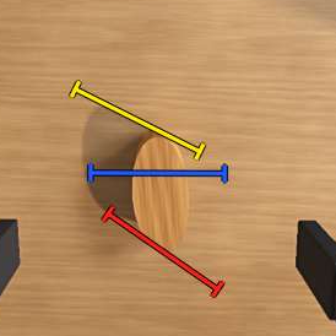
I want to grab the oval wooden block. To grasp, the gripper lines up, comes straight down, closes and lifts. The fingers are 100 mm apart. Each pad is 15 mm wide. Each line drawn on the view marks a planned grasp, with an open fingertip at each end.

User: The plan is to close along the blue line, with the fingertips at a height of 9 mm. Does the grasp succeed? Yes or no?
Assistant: Yes
